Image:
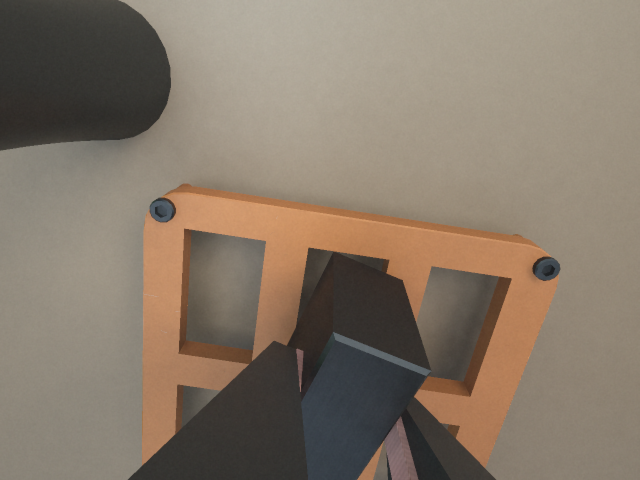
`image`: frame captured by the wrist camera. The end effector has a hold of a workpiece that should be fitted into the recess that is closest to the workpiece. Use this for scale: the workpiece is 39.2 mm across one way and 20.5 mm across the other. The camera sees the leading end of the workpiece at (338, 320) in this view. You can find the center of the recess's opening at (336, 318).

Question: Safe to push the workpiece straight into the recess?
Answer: No. Roll the workpiece 15 degrees counterclockwise, as seen from its rear end. Then guide it straight in.
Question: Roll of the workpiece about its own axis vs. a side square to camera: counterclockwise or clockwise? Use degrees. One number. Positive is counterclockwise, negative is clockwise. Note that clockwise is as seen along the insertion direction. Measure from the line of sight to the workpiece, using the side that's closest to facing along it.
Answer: -25
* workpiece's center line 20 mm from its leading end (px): (338, 366)
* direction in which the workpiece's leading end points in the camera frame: [0.05, -0.37, 0.93]
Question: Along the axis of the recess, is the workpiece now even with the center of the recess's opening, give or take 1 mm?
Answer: yes
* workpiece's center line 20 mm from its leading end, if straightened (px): (339, 364)
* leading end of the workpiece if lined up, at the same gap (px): (336, 319)
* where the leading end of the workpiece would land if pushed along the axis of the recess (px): (337, 318)
